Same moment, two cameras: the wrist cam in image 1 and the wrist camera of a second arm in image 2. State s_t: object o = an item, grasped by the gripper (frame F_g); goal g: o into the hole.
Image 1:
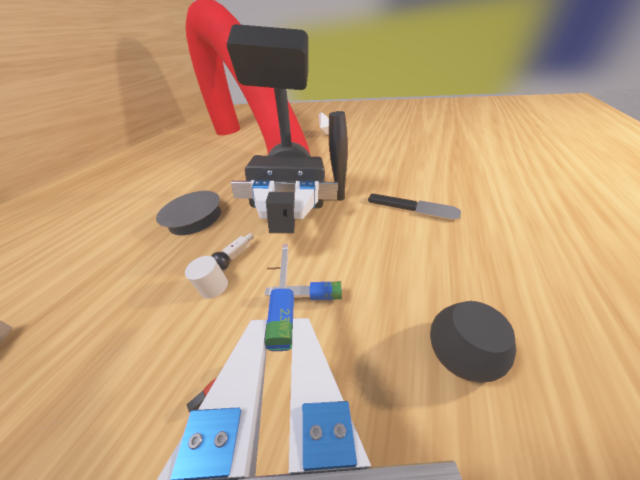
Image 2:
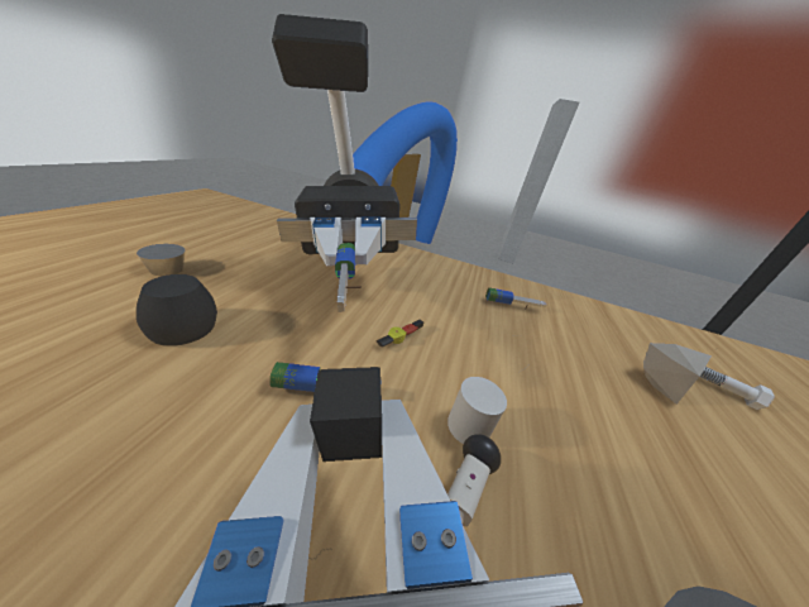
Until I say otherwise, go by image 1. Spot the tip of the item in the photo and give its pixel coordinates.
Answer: [285, 247]
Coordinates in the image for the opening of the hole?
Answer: [285, 213]
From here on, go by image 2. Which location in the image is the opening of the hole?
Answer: [341, 382]
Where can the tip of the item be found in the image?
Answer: [341, 307]
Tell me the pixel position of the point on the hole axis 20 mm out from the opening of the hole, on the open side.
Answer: [344, 345]
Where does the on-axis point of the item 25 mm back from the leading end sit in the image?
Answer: [343, 283]
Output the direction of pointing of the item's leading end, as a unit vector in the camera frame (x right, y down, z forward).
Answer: [0.10, 0.56, -0.82]
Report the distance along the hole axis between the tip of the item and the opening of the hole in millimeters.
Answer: 49 mm
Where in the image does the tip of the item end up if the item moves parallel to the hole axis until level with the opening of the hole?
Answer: [331, 384]
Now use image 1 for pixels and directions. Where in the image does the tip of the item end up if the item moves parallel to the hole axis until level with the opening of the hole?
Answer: [289, 214]
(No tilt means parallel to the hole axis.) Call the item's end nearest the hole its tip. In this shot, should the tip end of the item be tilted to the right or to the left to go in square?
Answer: It should be tilted to the right.
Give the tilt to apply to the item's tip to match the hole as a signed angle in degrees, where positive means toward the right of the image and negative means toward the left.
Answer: +1.9°
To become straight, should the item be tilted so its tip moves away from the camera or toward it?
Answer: It should be tilted so its tip moves away from the camera.
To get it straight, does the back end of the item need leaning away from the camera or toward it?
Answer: Toward the camera
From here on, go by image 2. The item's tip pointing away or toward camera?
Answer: toward
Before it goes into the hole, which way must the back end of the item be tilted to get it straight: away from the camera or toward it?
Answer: The back end must be tilted 4.9° toward the camera.
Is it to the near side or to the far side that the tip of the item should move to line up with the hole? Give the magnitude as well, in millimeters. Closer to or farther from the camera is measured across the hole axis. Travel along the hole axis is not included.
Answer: 2 mm to the near side
